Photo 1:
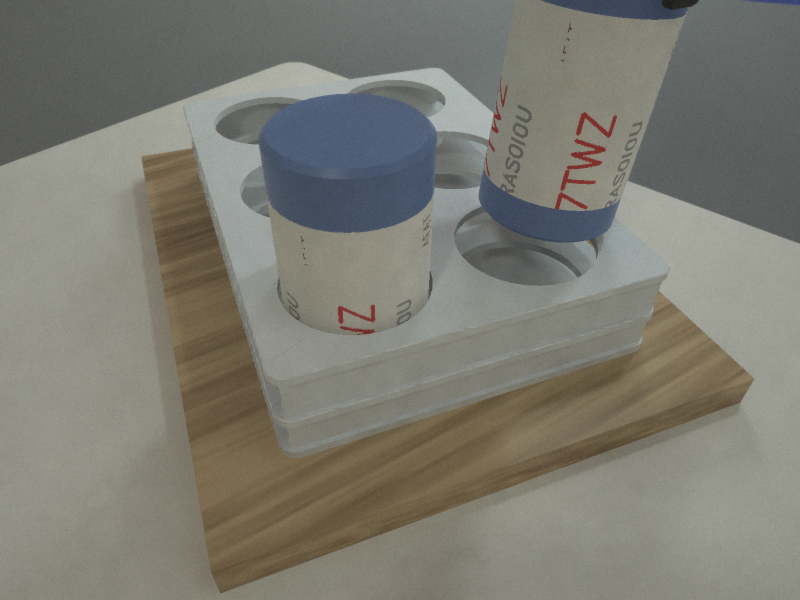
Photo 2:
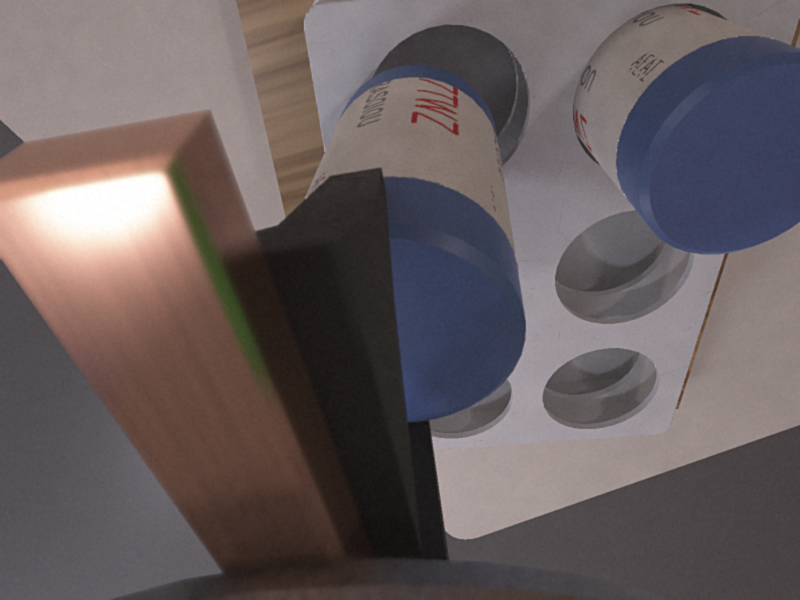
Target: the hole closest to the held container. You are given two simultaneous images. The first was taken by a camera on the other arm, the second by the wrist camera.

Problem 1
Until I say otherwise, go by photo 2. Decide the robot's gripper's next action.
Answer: Swing the held container's tail end 6 degrees to the right, pivoting on its leading end. Move the held container 12.2 mm to the right and 5.2 mm nearer to the camera. Then push it straight in.
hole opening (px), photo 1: (525, 240)
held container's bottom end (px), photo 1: (543, 209)
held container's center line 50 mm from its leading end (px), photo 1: (577, 84)
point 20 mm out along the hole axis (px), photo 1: (533, 196)
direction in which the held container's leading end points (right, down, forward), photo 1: [-0.09, 0.79, 0.61]
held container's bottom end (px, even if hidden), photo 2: (416, 145)
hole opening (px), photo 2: (447, 115)
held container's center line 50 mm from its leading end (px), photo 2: (406, 221)
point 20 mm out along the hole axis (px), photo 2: (453, 136)
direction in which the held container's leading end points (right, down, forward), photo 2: [0.08, -0.62, 0.78]
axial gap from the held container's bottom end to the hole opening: 7.7 mm
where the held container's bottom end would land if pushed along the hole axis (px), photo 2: (415, 137)
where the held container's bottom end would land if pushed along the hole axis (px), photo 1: (540, 225)

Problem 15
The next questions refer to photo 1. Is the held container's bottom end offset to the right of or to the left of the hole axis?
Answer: right

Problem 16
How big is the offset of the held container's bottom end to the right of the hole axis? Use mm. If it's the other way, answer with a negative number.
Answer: 4.9

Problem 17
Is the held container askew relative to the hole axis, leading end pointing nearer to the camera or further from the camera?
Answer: nearer

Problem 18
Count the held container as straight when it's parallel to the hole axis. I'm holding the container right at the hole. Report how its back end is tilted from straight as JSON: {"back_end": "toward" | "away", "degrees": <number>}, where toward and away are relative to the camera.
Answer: {"back_end": "away", "degrees": 5}
